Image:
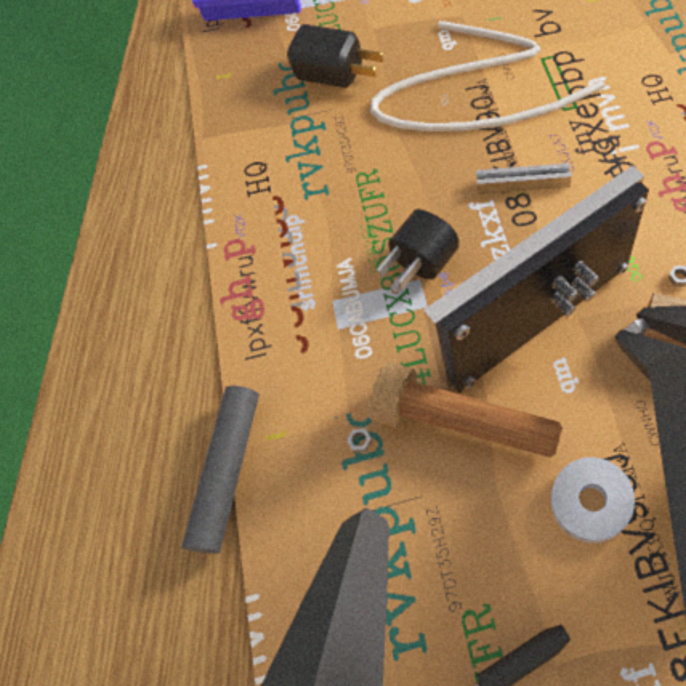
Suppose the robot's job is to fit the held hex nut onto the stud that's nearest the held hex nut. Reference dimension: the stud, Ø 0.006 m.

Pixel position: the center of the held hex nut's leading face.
(632, 326)
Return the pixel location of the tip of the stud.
(594, 282)
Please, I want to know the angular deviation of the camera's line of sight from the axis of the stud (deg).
71.4°
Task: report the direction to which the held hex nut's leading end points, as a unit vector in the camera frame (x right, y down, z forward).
[-0.54, -0.78, 0.32]
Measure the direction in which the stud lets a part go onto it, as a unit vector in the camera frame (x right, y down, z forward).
[-0.63, -0.69, 0.35]
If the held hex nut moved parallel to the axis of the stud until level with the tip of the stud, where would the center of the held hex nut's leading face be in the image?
(590, 285)
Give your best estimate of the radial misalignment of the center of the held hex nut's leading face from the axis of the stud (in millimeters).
2.1 mm
